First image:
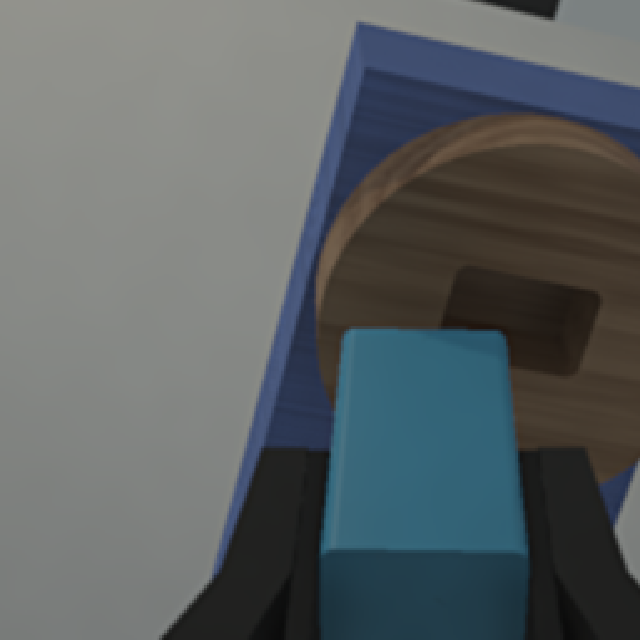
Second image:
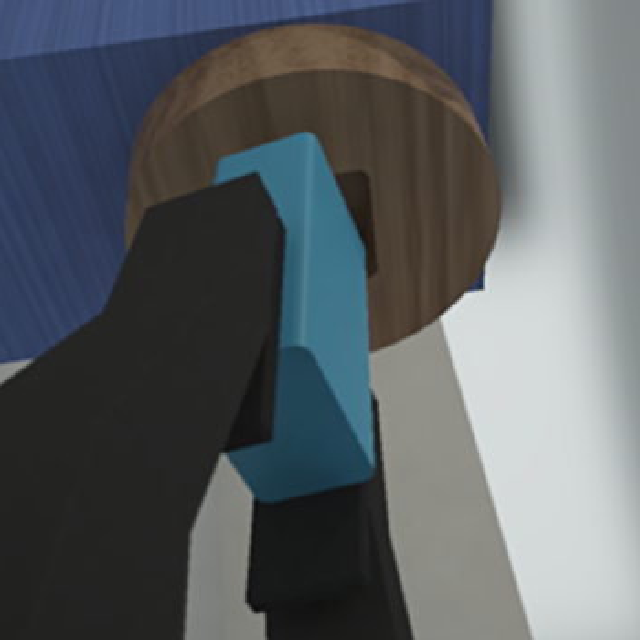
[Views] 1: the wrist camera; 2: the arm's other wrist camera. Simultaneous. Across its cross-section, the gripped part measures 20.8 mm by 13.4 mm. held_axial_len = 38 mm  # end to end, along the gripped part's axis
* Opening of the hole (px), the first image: [518, 322]
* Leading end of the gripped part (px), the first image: [423, 373]
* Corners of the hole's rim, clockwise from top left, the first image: [458, 263], [604, 293], [575, 379], [432, 351]
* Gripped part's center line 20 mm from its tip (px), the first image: [423, 480]
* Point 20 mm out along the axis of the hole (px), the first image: [546, 402]
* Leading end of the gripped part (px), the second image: [293, 210]
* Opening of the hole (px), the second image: [328, 232]
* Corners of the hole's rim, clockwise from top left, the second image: [272, 182], [368, 168], [378, 276], [292, 289]
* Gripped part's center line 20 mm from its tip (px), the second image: [287, 312]
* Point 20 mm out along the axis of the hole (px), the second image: [345, 327]
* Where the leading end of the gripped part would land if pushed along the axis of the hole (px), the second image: [287, 163]
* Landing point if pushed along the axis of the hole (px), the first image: [416, 332]
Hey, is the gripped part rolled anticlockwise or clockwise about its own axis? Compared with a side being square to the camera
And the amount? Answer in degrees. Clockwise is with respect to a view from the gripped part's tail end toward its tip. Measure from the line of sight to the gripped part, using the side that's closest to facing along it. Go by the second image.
Anticlockwise, 24°
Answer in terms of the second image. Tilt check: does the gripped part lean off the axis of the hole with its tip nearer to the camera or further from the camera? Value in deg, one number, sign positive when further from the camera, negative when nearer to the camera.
+4
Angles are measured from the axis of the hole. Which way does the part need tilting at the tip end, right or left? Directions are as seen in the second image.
Left
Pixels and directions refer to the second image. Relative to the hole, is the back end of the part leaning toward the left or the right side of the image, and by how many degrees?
Toward the left side, 6 degrees
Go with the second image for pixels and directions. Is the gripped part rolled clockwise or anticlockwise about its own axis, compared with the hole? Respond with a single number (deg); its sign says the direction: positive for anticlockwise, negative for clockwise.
+14
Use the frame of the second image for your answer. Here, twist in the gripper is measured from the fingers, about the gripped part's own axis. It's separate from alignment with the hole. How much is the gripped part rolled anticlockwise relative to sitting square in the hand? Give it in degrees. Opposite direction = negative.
-1
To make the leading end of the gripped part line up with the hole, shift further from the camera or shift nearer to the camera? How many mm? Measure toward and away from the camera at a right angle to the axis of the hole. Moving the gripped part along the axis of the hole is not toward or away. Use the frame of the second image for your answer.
Further, 13.6 mm
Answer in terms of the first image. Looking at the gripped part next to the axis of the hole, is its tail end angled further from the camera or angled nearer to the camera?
Further
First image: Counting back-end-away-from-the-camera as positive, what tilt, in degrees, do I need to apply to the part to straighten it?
-4 degrees
